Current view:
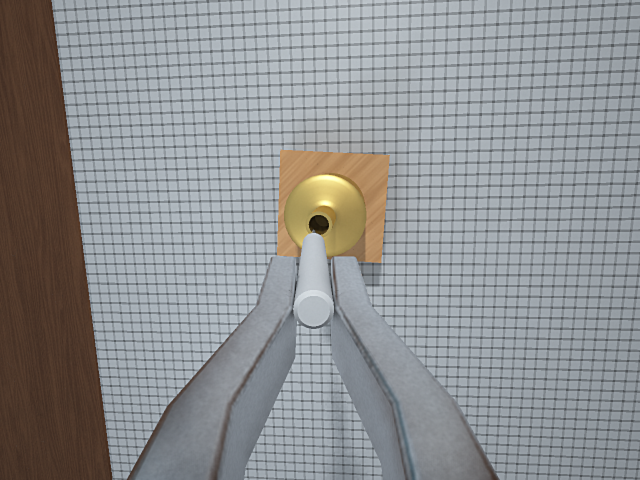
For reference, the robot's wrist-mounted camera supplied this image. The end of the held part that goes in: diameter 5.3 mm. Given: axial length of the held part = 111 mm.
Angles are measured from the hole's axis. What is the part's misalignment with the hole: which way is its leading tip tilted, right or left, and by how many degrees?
Left, 6 degrees

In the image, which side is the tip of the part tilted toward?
Left
